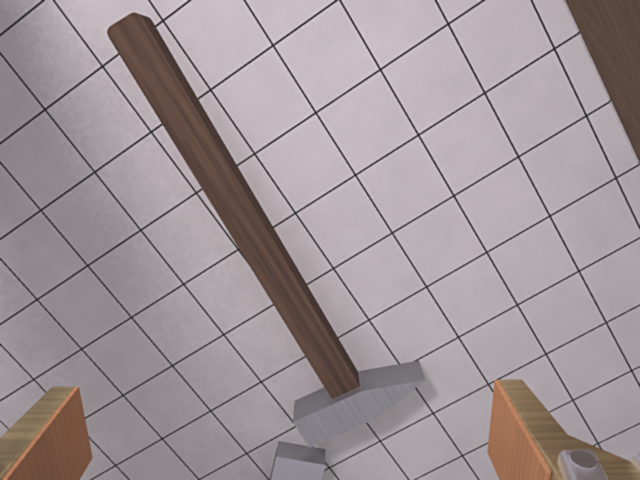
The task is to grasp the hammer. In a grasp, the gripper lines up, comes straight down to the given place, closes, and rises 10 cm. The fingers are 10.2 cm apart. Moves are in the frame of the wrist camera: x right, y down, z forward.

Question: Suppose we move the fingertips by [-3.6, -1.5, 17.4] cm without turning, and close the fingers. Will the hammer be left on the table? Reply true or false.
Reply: false
